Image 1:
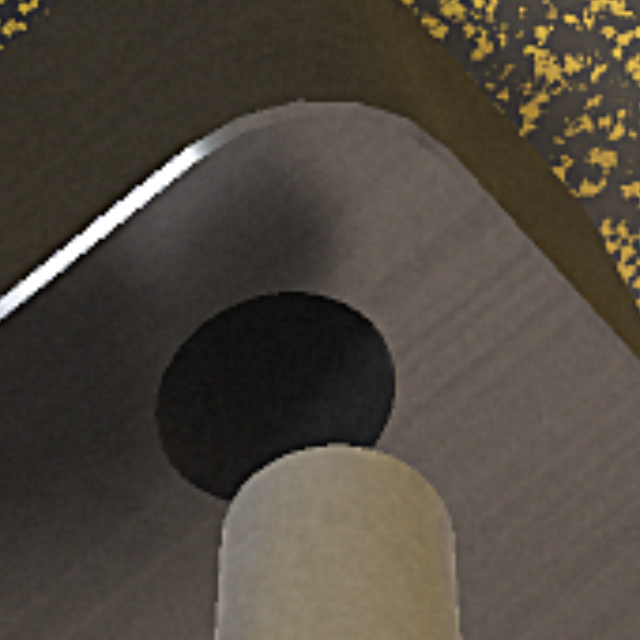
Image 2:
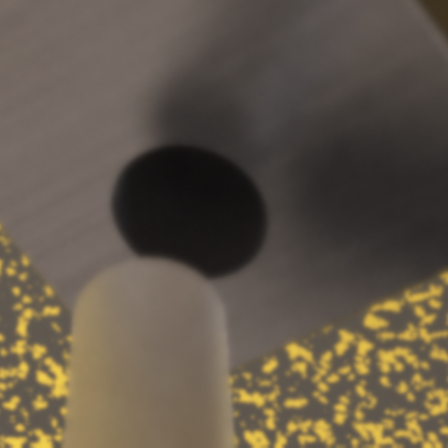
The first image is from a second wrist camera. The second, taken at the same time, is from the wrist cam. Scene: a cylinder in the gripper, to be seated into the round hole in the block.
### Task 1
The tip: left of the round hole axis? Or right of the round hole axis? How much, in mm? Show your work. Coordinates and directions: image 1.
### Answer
Tip at [337, 519], round hole at [276, 399]
Gap along the axis ≈ 10.1 mm
Pushed straight in, it lands at [298, 385]
Its miss has a component of 25.1 px right
Scale that way ≈ 19.14 px/mm
Offset = 25.1 / 19.14 = 1.3 mm
Answer: 1.3 mm right
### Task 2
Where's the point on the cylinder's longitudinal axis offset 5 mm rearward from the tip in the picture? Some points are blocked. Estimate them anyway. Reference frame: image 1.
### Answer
[337, 598]
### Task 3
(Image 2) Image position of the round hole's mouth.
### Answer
[188, 213]
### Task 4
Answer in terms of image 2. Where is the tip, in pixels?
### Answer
[149, 307]
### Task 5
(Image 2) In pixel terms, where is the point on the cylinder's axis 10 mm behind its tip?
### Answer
[149, 411]
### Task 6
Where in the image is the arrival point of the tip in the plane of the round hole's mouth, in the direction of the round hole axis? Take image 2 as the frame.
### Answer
[174, 218]
